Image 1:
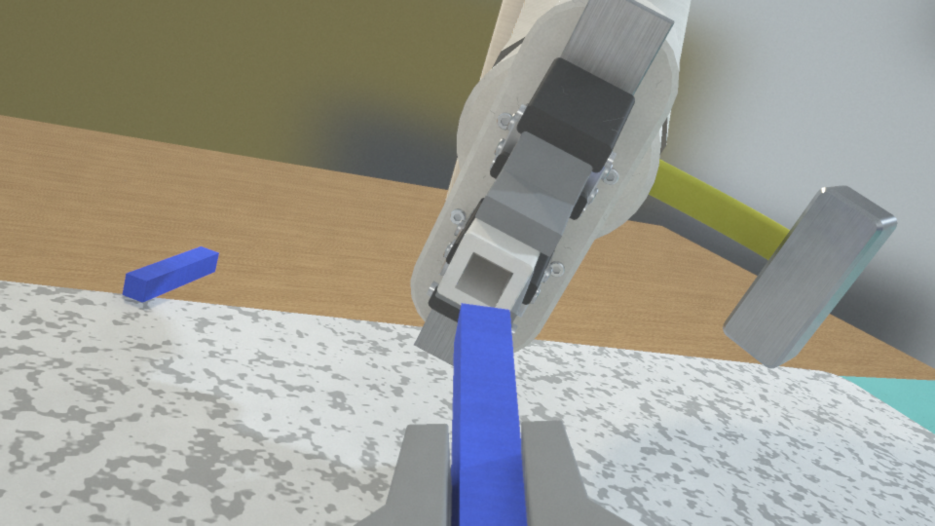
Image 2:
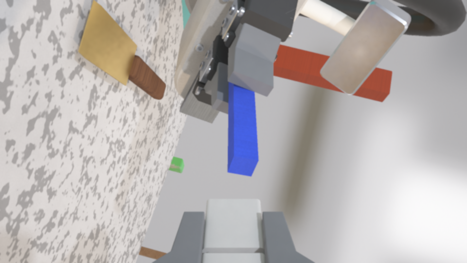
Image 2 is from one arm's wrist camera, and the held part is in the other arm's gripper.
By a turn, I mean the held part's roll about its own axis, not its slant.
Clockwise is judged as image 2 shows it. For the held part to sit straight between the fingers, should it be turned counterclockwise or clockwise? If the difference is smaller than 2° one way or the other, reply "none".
Clockwise

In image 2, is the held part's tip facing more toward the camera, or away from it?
Toward

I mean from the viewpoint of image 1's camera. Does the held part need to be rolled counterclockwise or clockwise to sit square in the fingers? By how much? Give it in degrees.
Counterclockwise, 11°

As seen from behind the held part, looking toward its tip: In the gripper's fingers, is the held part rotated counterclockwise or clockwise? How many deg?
Clockwise, 11°
